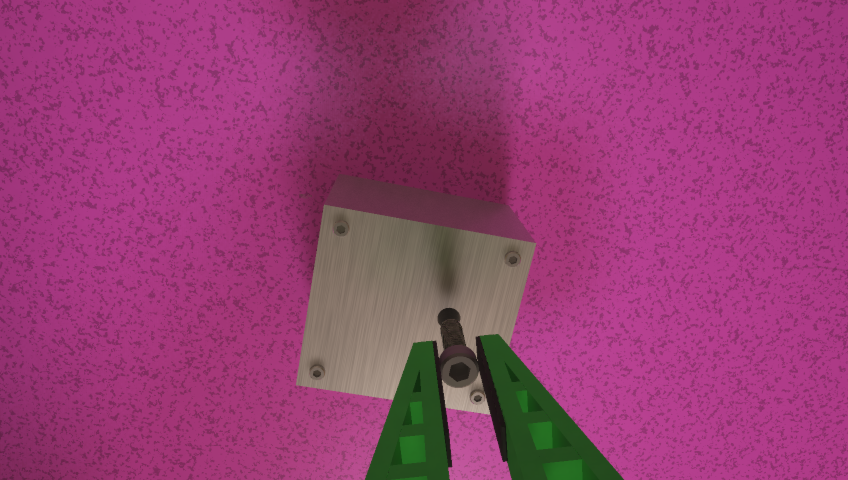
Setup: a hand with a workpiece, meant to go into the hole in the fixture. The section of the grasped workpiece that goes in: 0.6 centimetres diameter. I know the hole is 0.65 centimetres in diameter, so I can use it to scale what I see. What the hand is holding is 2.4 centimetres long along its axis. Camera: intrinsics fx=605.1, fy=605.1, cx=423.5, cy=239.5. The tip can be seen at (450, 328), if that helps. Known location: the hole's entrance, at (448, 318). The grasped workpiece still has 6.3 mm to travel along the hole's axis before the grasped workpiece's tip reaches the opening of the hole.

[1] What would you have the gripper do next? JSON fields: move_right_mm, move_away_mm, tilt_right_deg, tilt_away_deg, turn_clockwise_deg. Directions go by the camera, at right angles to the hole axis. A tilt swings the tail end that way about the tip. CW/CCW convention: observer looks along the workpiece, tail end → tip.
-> {"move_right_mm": -0.1, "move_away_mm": 0.0, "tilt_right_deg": 0, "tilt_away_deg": 0, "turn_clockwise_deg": 0}

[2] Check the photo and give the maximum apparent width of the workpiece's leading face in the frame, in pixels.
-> 21 px

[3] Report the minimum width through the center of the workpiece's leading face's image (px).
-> 19 px

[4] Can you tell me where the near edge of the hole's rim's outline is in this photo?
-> (446, 307)

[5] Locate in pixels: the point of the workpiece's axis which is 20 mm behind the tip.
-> (458, 364)

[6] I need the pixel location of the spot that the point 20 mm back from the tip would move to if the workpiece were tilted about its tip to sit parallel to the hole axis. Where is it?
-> (457, 364)

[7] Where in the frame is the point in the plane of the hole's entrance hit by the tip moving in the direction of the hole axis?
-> (449, 318)

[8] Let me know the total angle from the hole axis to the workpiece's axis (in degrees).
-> 0.1°
